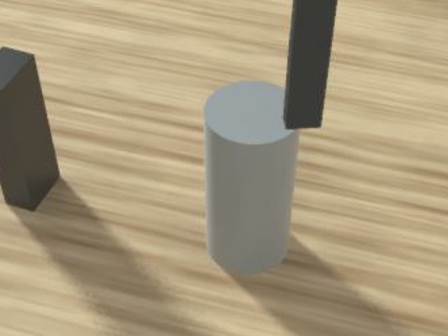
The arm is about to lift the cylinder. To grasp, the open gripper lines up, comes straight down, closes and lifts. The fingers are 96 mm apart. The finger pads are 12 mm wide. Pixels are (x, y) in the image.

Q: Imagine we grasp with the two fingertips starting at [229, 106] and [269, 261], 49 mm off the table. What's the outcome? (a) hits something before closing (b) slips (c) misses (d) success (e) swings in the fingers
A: d
